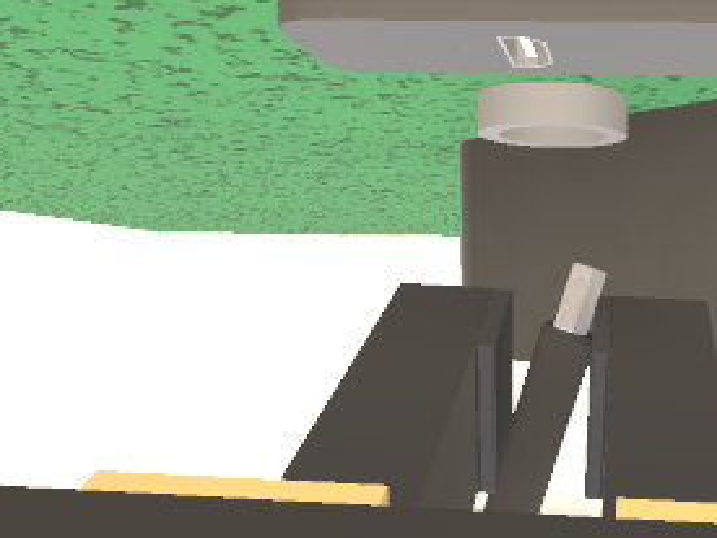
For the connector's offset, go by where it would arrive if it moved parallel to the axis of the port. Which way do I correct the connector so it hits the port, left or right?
left

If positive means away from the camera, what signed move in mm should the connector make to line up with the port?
-4 mm

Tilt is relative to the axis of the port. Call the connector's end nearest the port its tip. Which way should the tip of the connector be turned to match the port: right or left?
Left
